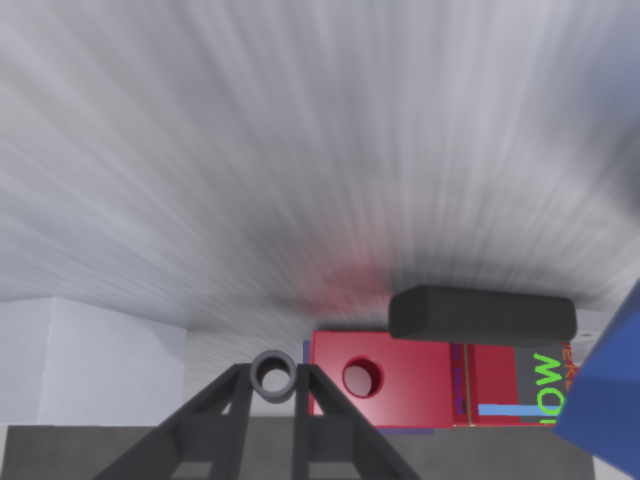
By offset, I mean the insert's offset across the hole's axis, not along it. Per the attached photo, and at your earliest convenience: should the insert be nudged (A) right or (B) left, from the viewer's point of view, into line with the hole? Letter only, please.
A

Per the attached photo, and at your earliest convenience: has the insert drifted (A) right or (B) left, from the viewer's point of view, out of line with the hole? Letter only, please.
B

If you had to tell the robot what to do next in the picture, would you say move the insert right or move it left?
I'd say move it right.

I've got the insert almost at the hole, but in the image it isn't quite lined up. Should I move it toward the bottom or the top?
top

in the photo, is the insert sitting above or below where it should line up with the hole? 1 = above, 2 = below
2
